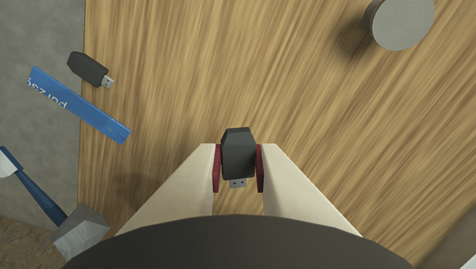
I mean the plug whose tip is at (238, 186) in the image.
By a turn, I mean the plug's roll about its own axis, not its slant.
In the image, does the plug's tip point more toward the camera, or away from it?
Away
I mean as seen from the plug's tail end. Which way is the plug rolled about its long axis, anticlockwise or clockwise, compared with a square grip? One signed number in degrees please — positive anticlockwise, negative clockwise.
10.4
